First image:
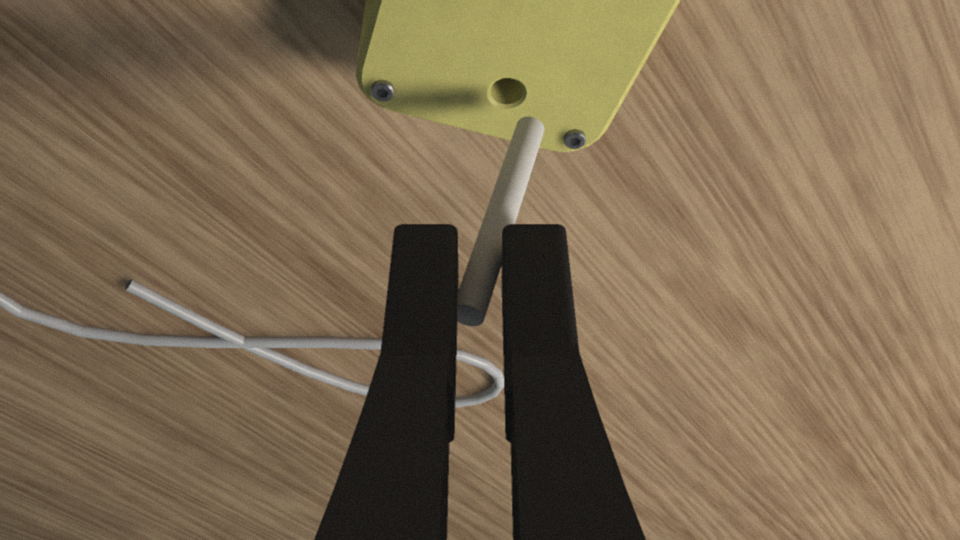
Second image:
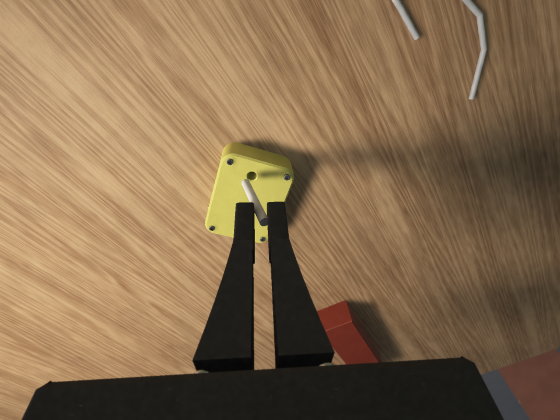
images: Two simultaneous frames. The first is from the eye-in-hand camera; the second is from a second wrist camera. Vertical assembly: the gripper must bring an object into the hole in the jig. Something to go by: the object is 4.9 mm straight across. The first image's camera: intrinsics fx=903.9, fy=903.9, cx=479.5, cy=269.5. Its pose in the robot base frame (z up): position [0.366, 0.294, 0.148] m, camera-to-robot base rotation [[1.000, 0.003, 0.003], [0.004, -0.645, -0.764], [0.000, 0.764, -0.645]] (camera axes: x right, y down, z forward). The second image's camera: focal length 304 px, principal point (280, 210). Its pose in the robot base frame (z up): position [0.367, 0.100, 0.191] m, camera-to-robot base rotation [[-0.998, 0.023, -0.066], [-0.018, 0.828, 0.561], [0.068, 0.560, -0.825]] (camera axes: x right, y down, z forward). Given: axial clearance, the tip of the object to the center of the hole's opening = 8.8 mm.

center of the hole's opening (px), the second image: (252, 176)
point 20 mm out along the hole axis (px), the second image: (251, 192)
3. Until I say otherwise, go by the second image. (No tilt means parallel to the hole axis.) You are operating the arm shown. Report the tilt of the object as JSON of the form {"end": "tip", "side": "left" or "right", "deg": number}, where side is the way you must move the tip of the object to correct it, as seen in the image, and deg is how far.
{"end": "tip", "side": "right", "deg": 14}
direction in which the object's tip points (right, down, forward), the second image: [-0.31, -0.54, 0.78]
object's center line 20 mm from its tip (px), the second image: (253, 199)
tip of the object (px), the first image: (530, 127)
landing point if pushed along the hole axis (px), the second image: (245, 175)
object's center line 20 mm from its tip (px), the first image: (503, 208)
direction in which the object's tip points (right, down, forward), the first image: [0.25, -0.74, 0.63]
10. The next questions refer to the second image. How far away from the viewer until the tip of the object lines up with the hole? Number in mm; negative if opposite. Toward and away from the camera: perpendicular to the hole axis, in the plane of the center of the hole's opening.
+0.1
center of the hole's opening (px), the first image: (506, 93)
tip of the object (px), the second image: (245, 182)
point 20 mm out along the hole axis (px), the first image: (509, 170)
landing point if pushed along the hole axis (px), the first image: (528, 95)
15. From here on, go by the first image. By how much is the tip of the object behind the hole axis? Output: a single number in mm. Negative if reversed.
+0.7
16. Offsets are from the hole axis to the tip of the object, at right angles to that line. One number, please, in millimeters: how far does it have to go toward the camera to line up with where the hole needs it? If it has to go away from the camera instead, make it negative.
+0.7 mm
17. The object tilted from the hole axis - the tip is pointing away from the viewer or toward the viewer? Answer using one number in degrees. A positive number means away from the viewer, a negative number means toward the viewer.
+1
